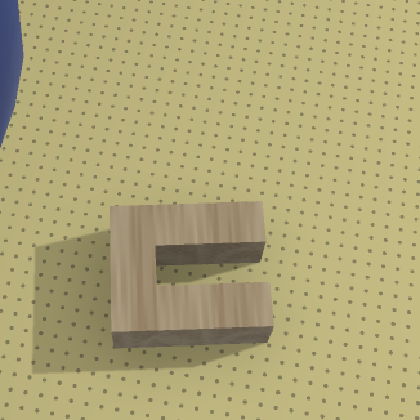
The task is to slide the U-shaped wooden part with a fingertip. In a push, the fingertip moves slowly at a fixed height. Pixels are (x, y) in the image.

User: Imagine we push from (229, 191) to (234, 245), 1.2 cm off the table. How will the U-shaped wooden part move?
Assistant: It slides, and turns clockwise by about 20° (seen from above).
